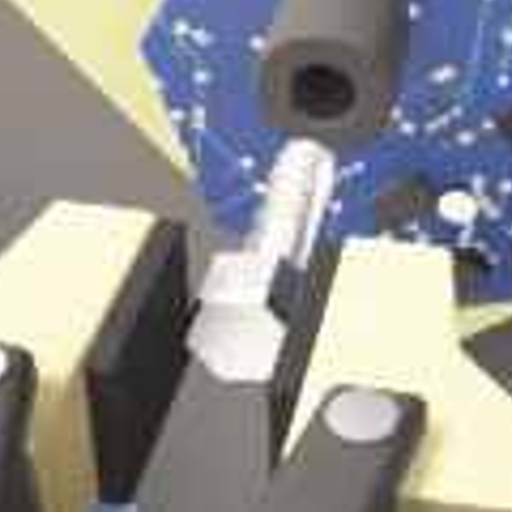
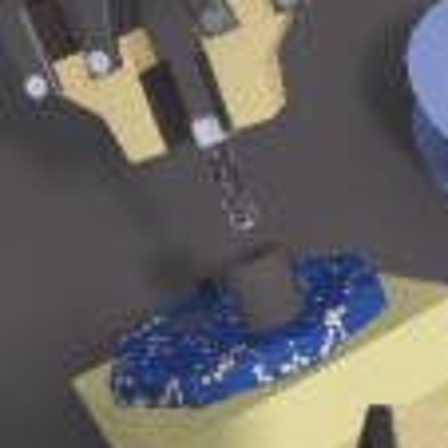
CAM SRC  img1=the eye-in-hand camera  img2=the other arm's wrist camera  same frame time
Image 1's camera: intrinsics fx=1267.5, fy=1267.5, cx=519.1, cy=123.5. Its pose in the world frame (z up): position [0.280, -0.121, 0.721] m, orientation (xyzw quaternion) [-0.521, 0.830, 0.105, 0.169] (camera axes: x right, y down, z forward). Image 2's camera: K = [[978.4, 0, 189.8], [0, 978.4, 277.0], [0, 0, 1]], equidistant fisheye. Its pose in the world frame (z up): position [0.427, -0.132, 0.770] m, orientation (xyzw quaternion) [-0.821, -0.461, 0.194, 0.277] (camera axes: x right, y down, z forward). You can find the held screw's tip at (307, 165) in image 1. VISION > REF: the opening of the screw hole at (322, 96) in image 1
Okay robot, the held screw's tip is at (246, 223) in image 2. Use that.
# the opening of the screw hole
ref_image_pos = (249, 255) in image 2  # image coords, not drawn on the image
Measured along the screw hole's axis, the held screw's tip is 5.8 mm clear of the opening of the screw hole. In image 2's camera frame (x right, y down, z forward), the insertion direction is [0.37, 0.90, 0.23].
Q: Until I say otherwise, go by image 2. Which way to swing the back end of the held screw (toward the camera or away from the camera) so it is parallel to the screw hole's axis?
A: away
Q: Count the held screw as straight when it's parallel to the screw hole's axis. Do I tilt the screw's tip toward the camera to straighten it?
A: Yes.
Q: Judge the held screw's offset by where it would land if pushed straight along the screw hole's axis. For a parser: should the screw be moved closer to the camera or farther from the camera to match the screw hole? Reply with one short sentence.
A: It should be moved closer to the camera.
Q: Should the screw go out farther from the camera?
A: No
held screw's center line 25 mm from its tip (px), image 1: (242, 339)
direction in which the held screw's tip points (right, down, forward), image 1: [0.07, -0.54, 0.84]
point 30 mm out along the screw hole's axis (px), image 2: (197, 123)
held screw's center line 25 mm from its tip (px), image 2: (205, 115)
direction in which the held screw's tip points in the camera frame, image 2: [0.35, 0.89, 0.28]
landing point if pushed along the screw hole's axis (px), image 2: (256, 248)
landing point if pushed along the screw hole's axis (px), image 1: (317, 130)
